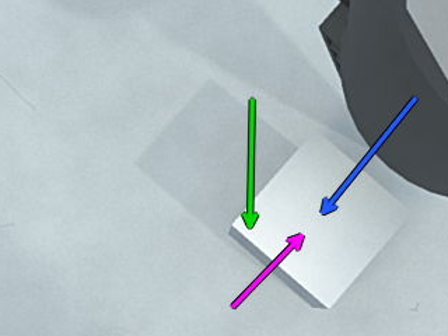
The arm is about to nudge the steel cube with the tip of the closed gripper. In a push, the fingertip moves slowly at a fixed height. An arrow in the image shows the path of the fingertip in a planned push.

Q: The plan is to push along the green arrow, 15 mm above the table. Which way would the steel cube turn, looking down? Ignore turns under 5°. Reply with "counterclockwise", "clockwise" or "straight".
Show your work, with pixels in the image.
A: The push goes from (252, 100) to (250, 225).
In the image, it goes mostly down.
The center of mass is at (314, 223).
The push's line passes left of the center of mass.
Pushing down, left of the center of mass, turns it counterclockwise.
Answer: counterclockwise
